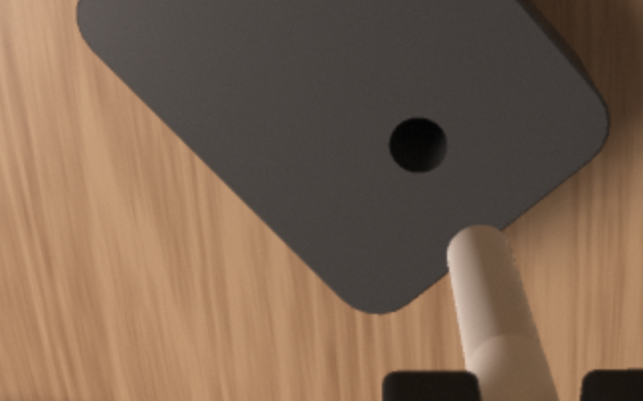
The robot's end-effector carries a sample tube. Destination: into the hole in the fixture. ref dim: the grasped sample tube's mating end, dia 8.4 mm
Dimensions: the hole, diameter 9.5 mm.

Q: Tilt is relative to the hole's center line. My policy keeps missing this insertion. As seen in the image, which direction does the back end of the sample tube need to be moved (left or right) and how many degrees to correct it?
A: Left, 4 degrees
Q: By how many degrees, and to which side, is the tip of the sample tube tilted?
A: 4° to the left
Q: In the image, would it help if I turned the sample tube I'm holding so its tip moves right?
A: Yes
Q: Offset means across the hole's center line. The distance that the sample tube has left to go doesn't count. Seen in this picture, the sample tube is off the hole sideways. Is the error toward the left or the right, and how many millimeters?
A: Toward the right, 8.7 mm
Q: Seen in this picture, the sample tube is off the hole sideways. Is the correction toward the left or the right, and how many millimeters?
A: Toward the left, 8.7 mm
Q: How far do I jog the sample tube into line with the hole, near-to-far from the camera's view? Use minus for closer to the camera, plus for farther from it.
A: -3.1 mm
